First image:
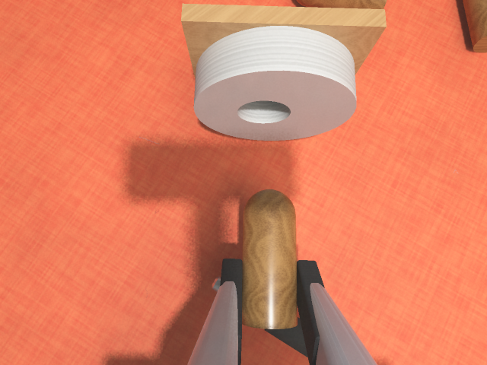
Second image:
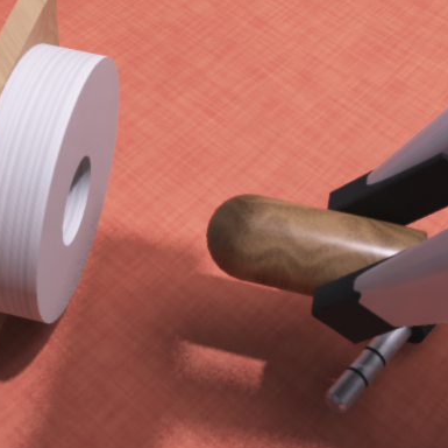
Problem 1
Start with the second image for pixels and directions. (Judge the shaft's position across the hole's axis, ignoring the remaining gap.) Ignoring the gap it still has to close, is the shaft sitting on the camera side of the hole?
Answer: No
